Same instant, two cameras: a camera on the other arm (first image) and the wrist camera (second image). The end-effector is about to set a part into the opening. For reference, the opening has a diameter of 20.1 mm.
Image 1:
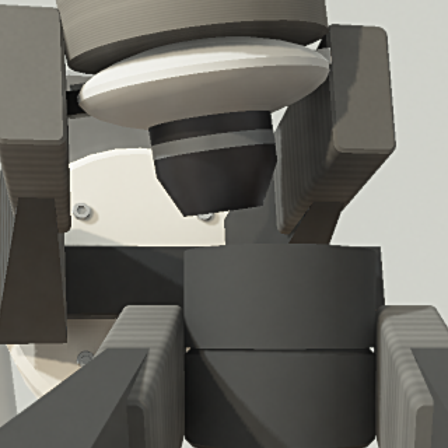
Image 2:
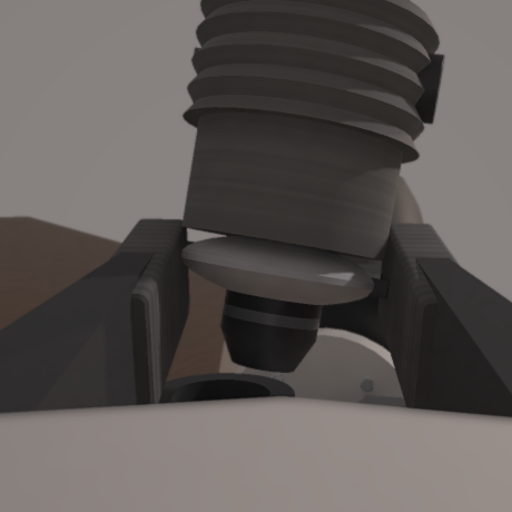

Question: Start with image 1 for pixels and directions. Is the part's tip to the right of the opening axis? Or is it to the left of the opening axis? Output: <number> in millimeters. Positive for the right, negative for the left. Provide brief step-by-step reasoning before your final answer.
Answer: Tip at (223,211), opening at (280,253)
Gap along the axis ≈ 6.5 mm
Pushed straight in, it lands at (223,253)
Its miss has a component of 56.6 px to the left
Scale that way ≈ 6.41 px/mm
Offset = 56.6 / 6.41 = 8.8 mm
Answer: -8.8
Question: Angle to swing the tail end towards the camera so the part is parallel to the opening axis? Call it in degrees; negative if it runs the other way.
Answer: -9
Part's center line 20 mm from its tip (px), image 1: (203,77)
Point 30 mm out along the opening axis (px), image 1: (280,57)
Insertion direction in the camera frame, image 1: [0.00, 1.00, 0.05]
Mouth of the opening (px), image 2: (220,394)
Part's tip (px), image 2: (262,365)
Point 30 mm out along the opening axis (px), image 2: (217,244)
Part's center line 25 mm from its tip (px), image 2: (284,238)
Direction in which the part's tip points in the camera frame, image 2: [-0.17, 0.98, 0.06]
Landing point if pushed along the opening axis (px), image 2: (263,397)
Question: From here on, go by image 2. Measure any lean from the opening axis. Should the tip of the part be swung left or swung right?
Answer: It should be swung right.
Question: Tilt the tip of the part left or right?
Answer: Right
